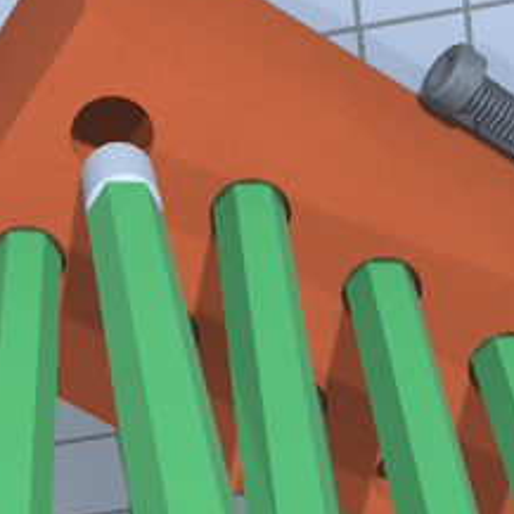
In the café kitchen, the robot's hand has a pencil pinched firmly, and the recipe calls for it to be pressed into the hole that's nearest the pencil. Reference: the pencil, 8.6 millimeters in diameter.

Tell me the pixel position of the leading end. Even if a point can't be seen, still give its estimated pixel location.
[116, 174]
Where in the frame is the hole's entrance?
[112, 135]
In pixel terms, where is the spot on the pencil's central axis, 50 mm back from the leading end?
[152, 353]
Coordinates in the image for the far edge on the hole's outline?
[112, 173]
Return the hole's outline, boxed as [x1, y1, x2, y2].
[70, 95, 153, 173]
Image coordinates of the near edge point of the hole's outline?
[111, 95]
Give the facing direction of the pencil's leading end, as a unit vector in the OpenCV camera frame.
[-0.04, -0.49, 0.87]
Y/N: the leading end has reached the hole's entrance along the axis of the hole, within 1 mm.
Yes
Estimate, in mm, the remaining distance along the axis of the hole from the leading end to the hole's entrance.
0.5 mm
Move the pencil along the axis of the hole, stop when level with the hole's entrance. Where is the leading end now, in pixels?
[116, 173]
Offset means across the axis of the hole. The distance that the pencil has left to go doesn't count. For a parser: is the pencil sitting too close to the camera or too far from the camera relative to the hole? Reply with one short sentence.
It is too far from the camera.
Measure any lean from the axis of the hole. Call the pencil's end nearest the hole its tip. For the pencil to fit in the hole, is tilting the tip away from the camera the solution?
No
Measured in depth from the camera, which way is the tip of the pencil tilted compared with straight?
Away from the camera
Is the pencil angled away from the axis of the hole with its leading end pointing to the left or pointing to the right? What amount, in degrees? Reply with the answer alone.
Left, 4°
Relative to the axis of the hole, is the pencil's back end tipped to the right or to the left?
Right
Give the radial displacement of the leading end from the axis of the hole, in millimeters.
4.8 mm
